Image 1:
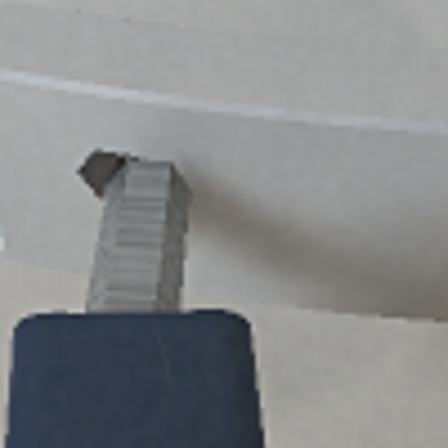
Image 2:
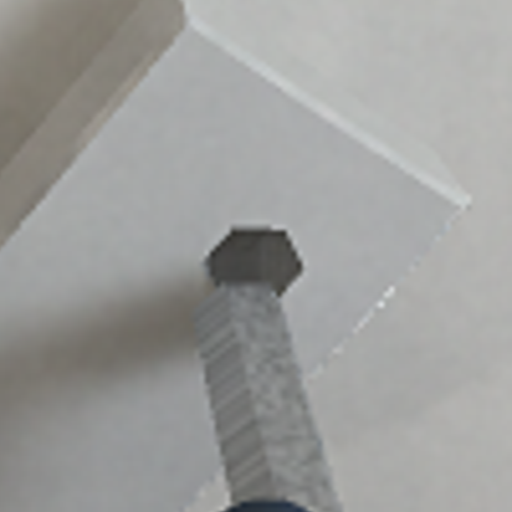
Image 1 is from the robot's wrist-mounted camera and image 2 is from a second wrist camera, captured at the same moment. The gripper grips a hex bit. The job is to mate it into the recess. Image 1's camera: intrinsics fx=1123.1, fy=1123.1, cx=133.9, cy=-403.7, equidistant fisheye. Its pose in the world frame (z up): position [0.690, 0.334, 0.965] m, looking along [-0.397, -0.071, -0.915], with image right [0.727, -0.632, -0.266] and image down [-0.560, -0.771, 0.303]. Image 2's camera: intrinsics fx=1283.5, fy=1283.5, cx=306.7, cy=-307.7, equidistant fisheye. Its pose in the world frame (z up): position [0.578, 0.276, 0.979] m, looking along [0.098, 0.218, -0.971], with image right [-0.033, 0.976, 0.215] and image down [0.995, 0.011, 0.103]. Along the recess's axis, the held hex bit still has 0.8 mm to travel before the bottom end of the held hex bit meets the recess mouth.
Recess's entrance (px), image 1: (118, 178)
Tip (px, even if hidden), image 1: (149, 184)
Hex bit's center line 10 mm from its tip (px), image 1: (139, 261)
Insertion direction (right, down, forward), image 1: [0.27, -0.30, 0.92]
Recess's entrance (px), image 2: (252, 267)
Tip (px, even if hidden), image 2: (237, 308)
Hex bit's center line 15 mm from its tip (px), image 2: (278, 473)
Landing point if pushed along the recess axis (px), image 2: (235, 302)
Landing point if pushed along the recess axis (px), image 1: (152, 177)

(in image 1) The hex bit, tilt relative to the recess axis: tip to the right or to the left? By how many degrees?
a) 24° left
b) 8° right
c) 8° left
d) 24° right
c

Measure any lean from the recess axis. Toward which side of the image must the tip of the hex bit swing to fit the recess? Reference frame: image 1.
Right

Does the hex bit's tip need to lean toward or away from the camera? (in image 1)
It needs to lean toward the camera.

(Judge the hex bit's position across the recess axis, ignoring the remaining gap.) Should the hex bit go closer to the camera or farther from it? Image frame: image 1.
Farther

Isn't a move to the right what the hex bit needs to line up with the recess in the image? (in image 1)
No

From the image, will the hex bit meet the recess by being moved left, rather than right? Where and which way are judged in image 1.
Yes

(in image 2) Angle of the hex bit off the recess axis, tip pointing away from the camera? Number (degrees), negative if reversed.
-13

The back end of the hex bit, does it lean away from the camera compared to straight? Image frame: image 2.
Yes

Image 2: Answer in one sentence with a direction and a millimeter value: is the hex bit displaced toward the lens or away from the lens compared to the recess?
It is displaced 2.5 mm away from the lens.

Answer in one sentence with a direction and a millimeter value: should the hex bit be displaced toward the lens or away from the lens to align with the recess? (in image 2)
It should be displaced 2.5 mm toward the lens.
